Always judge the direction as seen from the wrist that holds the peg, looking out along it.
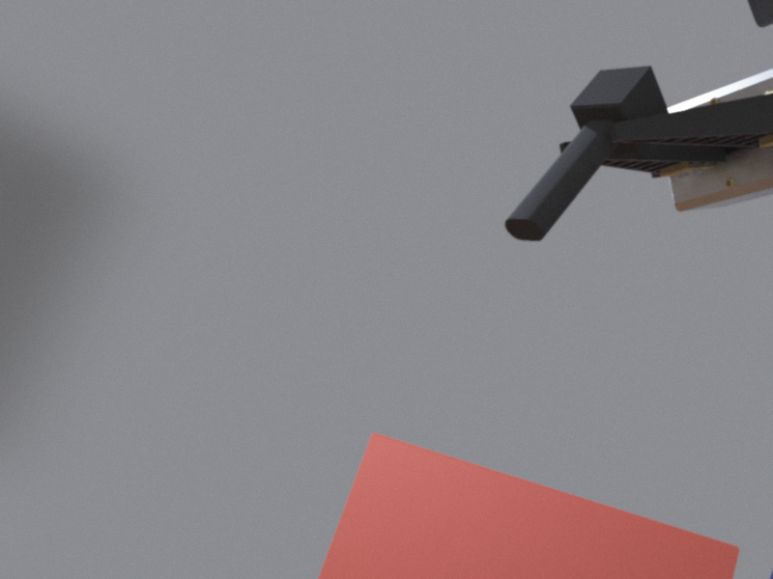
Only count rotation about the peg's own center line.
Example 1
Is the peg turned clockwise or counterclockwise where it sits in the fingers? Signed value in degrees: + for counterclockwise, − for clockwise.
16.6

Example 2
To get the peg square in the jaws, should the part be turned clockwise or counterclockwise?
Clockwise
